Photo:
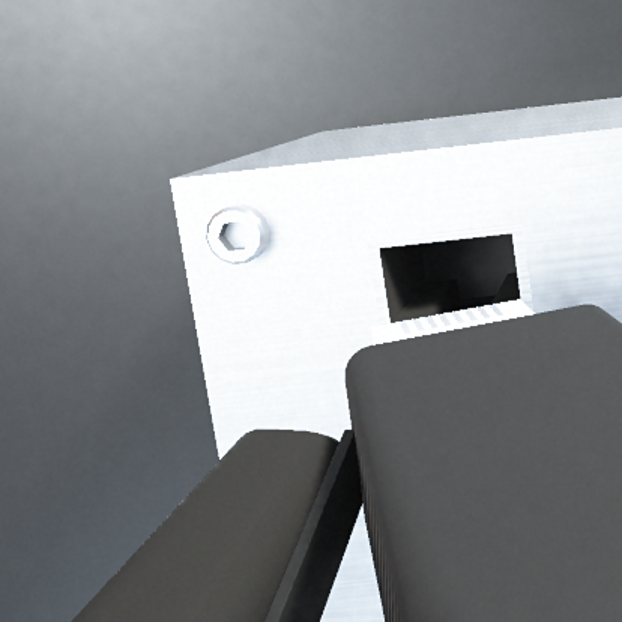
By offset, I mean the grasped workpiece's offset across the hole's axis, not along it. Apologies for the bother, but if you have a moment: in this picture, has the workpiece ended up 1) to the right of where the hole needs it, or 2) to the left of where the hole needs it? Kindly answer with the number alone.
1
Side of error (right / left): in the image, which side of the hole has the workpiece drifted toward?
Right
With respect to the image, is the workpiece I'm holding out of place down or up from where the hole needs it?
down
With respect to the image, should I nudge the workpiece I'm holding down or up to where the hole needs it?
up
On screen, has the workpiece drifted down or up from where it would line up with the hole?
Down
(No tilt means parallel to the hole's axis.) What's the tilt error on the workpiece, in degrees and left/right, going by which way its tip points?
20° left
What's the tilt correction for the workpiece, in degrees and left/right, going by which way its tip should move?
20° right
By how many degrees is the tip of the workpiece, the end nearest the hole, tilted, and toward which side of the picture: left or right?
20° to the left
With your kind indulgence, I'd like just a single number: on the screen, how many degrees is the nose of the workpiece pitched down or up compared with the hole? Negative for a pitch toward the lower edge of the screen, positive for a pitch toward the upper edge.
-2°
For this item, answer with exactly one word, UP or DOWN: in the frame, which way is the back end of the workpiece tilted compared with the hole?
UP
